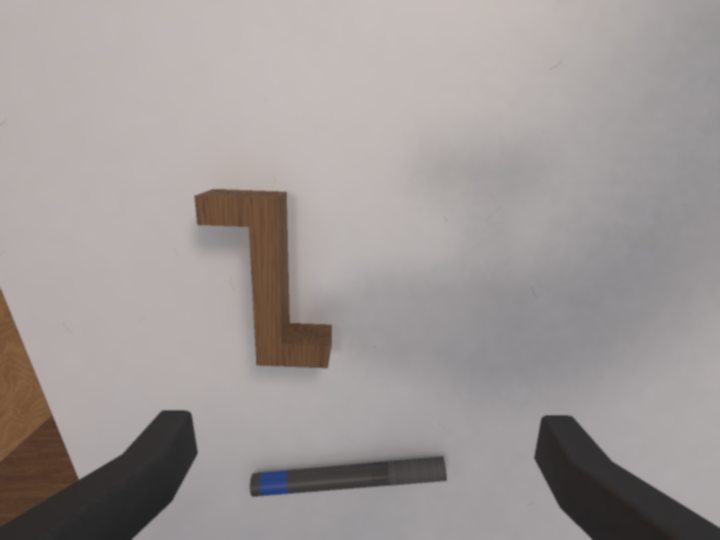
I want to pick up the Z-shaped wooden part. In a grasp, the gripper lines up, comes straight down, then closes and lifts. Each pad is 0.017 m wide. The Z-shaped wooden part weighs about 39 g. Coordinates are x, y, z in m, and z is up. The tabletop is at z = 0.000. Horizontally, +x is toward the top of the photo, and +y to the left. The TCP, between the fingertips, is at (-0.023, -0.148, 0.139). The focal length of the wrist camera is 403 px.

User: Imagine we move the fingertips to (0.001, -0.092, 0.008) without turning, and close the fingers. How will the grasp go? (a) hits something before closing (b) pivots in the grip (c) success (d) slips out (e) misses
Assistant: c

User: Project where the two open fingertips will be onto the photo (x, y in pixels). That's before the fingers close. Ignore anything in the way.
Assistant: (186, 239) and (356, 240)
